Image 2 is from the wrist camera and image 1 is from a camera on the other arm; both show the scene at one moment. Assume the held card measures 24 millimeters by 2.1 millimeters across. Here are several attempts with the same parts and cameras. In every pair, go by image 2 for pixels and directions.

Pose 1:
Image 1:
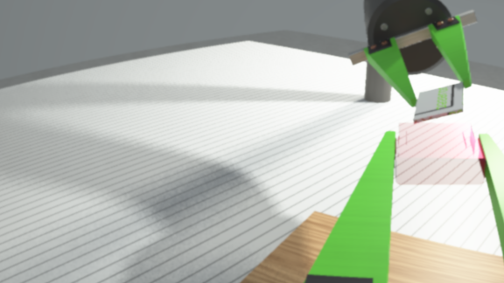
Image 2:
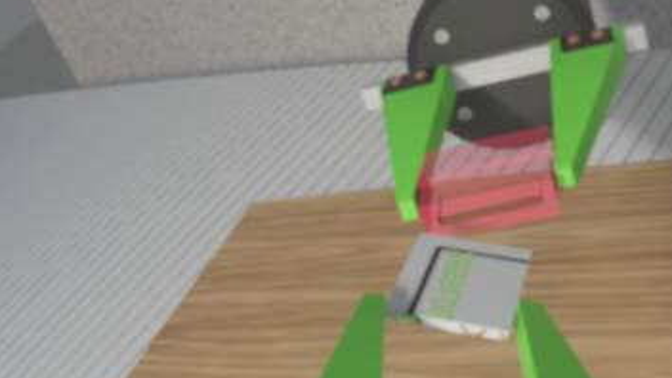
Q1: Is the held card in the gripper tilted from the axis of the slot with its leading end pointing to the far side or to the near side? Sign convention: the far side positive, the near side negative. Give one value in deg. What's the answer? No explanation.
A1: -2
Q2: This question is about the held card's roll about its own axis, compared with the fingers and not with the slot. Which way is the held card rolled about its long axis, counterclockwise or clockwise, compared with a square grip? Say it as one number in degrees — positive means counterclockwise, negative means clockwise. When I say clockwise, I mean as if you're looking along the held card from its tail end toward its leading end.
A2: 0
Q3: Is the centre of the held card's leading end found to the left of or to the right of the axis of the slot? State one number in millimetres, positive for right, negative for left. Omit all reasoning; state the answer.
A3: -3
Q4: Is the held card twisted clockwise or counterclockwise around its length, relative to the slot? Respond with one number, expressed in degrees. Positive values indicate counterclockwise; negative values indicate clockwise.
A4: -20
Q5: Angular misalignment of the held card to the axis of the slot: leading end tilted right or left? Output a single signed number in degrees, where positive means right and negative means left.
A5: 8
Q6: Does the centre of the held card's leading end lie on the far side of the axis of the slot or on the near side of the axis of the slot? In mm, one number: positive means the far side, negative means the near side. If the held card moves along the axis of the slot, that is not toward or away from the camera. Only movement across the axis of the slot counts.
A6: 1
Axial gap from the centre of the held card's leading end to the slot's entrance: 15 mm

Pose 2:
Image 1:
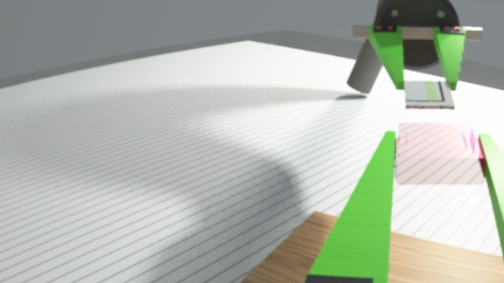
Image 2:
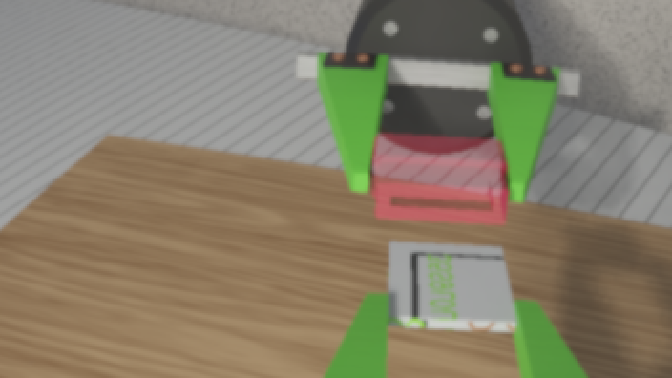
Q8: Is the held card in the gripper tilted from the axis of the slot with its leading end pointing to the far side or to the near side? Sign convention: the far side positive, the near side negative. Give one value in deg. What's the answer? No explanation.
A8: 0
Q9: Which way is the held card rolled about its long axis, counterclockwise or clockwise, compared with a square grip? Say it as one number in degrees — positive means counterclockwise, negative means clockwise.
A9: 0
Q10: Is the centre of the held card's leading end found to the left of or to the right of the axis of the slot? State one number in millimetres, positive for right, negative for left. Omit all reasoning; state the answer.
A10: 0
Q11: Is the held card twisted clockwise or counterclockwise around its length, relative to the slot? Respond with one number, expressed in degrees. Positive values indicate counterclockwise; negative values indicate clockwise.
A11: 0
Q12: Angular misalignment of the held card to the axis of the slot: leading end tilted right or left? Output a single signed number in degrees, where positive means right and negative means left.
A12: 0
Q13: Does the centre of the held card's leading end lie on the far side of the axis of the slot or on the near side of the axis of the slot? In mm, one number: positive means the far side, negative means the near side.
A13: 0
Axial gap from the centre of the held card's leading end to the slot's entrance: 24 mm
